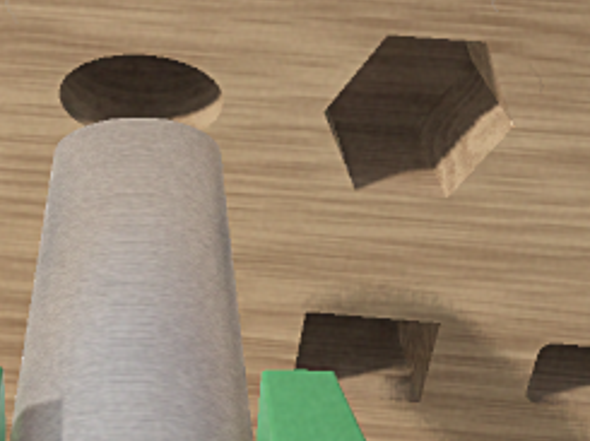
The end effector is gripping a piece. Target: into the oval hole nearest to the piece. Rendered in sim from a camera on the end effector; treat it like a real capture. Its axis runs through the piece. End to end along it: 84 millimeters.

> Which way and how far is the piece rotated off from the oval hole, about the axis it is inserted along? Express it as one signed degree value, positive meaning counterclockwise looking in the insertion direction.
+5°

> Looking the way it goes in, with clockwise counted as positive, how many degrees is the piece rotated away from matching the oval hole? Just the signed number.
-5

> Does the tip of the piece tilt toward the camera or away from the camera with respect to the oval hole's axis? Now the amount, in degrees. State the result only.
toward, 1 degree

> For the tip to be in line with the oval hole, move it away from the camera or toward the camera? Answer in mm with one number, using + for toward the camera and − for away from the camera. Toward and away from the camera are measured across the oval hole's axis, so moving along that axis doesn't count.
-0.9

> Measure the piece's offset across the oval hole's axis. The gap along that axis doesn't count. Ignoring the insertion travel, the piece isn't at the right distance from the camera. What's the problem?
It's too close to the camera.
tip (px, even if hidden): (137, 152)
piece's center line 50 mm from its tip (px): (131, 374)
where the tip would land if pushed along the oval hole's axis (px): (138, 91)
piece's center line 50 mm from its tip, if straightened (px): (132, 369)
